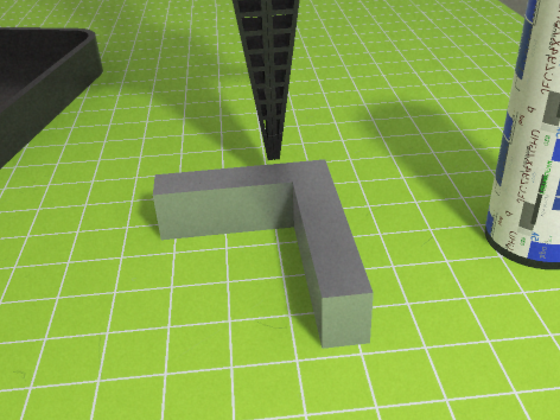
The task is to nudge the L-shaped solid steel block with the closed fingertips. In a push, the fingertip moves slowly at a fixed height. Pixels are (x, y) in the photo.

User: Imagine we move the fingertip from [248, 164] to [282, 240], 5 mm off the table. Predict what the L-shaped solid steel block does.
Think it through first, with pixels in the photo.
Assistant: In the photo, it goes mostly down.
The center of mass is at [282, 224]. Projected to the push's height, it's at [282, 239].
The push's line passes through the center of mass.
Pushing down, through the center of mass, slides it with almost no turn.
Answer: It slides along with almost no turn.
